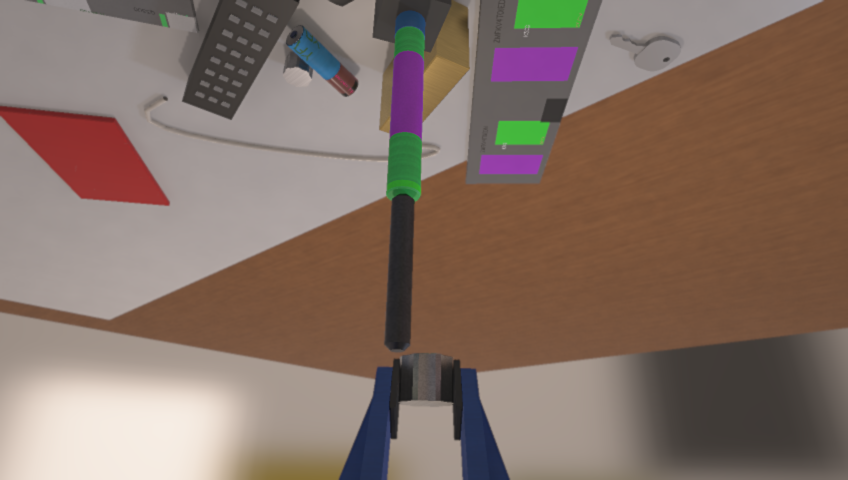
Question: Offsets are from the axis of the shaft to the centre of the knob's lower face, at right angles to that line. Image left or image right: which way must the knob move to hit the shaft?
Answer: Image left
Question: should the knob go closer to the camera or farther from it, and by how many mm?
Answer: farther from the camera, 6 mm
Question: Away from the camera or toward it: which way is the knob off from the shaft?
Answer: toward
